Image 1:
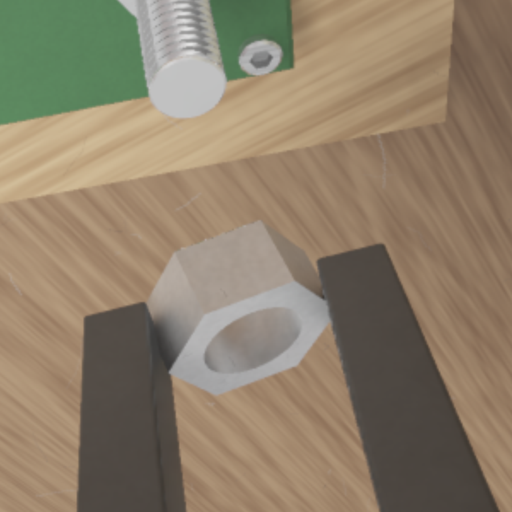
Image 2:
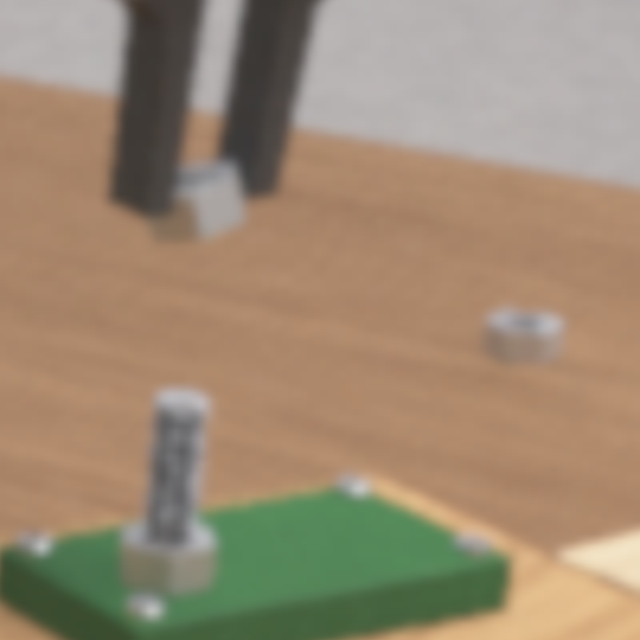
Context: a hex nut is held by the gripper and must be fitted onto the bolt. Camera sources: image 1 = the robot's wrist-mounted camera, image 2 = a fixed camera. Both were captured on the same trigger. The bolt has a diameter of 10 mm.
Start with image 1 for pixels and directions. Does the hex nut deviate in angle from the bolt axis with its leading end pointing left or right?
left
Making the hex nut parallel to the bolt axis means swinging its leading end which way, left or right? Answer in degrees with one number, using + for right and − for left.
14
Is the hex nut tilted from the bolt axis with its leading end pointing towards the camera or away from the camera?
towards
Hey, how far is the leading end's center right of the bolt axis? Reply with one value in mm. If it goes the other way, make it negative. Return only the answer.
-0.1
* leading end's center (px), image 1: (221, 279)
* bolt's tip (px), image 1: (187, 89)
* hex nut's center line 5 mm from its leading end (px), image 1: (240, 315)
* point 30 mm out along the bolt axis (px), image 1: (220, 268)
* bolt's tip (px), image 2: (181, 398)
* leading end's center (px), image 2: (197, 225)
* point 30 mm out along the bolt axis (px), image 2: (195, 234)
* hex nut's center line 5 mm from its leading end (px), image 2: (192, 198)
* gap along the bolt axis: 31.6 mm
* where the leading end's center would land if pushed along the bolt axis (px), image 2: (181, 397)
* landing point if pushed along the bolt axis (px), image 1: (187, 89)
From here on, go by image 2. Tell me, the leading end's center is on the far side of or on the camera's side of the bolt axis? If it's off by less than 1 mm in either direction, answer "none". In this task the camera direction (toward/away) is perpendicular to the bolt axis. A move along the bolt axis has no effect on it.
none
